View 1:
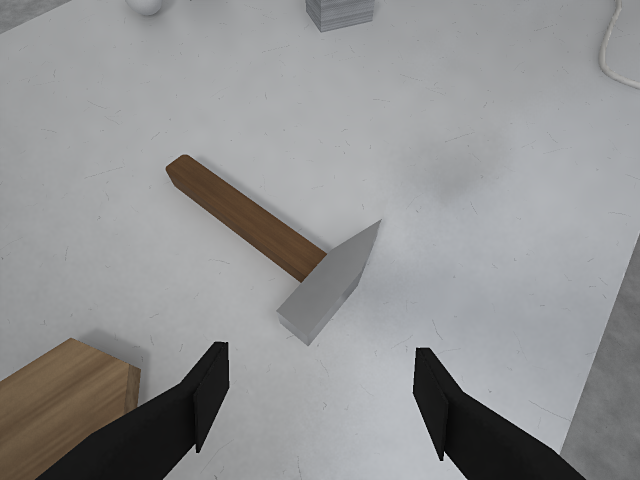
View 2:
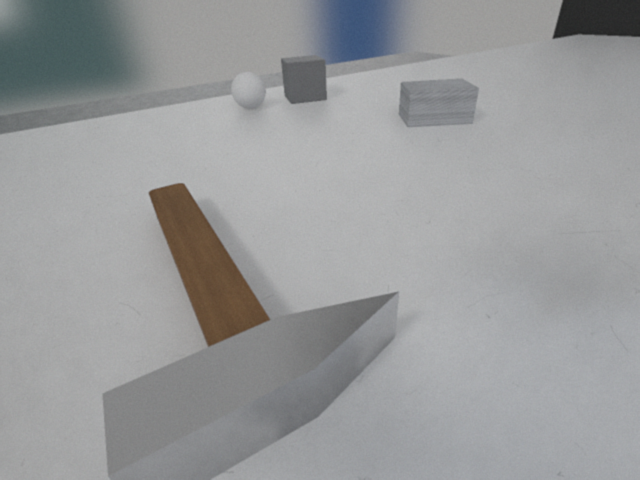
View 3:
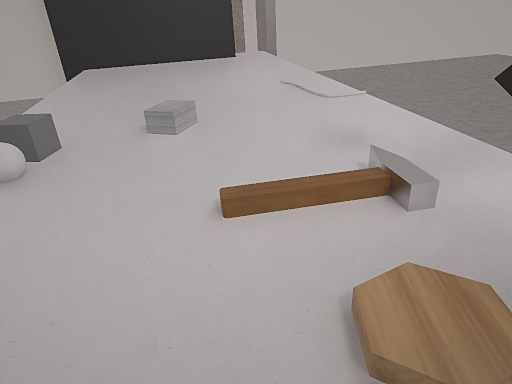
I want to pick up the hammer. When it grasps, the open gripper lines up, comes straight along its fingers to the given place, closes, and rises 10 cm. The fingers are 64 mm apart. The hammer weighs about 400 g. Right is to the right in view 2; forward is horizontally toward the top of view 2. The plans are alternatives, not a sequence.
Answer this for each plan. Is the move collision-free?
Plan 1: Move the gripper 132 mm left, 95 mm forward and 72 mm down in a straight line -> Yes
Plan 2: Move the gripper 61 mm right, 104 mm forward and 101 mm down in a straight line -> No
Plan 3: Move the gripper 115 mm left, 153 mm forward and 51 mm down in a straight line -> Yes
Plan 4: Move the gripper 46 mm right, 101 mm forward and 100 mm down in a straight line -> No
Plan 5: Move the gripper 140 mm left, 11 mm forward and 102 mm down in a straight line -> No
